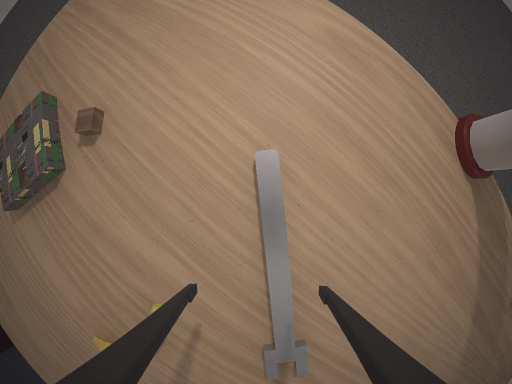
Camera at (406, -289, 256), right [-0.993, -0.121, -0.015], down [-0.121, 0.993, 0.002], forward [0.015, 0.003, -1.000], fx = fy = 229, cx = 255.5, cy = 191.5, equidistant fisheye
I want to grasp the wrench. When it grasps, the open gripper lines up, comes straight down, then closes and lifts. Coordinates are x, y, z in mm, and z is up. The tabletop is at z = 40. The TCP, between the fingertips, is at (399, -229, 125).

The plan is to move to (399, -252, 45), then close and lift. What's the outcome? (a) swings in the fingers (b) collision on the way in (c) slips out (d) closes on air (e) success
a

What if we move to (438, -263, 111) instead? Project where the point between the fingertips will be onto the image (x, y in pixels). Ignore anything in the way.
(204, 226)

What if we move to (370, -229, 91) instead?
(295, 276)
